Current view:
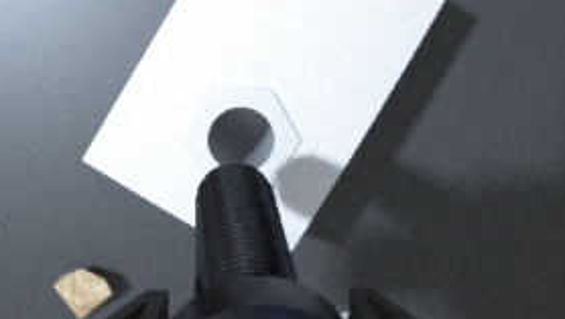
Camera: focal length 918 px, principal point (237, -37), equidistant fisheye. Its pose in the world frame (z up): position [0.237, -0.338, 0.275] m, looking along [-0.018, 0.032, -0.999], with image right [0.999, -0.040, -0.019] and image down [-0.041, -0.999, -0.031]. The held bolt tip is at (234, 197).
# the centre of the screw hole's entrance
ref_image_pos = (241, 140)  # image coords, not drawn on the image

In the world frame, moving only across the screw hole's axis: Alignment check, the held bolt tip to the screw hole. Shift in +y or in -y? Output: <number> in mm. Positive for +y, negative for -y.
5.3
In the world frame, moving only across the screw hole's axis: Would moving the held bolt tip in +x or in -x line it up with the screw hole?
+x
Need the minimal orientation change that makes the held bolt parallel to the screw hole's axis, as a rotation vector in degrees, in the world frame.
[-4, -3, 0]
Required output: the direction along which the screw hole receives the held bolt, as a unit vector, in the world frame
[0.00, 0.00, -1.00]
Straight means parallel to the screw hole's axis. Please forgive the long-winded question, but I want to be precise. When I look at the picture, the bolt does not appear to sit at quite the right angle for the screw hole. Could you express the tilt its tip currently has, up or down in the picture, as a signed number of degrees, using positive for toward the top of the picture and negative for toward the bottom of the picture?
+4°
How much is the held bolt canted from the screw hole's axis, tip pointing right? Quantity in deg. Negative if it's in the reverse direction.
-3
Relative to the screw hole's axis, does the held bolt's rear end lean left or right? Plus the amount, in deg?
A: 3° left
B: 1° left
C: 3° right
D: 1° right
C
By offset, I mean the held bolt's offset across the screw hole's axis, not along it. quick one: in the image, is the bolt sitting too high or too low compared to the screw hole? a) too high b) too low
b
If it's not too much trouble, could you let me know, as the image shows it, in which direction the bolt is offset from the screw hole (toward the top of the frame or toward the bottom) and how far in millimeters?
Toward the bottom of the frame, 5.3 mm
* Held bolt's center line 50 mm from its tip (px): (247, 292)
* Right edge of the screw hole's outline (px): (274, 140)
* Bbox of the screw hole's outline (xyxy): [207, 106, 274, 172]
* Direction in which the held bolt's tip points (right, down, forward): [-0.04, -0.04, 1.00]
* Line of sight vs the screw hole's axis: 9°
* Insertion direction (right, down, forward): [0.02, 0.03, 1.00]
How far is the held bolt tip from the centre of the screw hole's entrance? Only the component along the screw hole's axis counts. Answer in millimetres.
Hard to tell when looking along the axis: probably 38 to 61 mm. A look from the side would help.
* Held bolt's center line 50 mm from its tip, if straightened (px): (227, 270)
